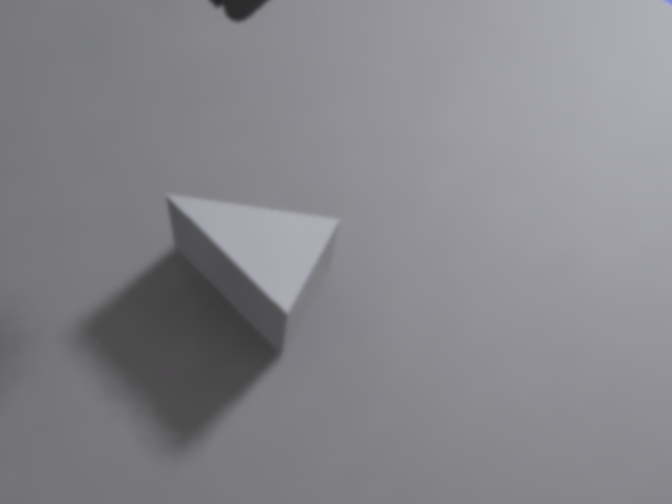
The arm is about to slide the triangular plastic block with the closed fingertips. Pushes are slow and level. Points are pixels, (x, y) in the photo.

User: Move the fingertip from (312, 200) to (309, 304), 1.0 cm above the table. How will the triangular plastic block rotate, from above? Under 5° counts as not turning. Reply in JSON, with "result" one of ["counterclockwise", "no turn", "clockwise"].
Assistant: {"result": "clockwise"}

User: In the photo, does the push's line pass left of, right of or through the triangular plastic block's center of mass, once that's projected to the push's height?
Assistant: Right of it

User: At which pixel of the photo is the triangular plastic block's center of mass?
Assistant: (262, 266)

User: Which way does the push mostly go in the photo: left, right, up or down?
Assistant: down
